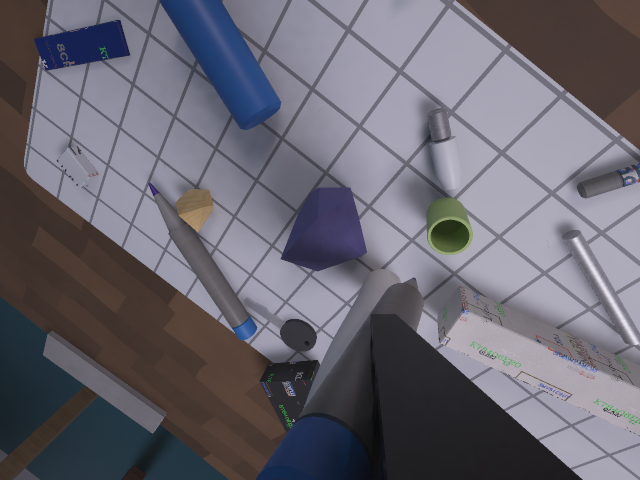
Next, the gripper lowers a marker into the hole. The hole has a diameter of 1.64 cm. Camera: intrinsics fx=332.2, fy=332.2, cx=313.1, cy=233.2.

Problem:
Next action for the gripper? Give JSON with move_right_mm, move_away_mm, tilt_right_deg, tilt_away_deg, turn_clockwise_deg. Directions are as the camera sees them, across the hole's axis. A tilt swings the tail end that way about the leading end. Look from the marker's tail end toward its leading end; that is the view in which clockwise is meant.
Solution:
{"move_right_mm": 16.4, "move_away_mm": -17.7, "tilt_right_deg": 5, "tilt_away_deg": 16, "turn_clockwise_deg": 0}
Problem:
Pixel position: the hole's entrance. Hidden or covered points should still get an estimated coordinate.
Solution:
(449, 236)
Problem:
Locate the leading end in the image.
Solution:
(414, 279)
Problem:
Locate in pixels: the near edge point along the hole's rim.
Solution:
(448, 219)
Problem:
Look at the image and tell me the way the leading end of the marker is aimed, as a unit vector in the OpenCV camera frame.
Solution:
[0.40, -0.14, 0.90]
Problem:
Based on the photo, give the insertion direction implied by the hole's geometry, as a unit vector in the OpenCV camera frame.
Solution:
[0.28, -0.40, 0.87]
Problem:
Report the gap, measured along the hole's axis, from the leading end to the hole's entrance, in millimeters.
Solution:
7.2 mm
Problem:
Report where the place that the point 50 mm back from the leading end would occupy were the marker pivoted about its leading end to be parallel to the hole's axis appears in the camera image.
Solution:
(411, 356)
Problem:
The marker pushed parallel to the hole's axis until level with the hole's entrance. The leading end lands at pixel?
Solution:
(414, 271)
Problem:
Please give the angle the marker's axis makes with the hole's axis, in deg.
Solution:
17°
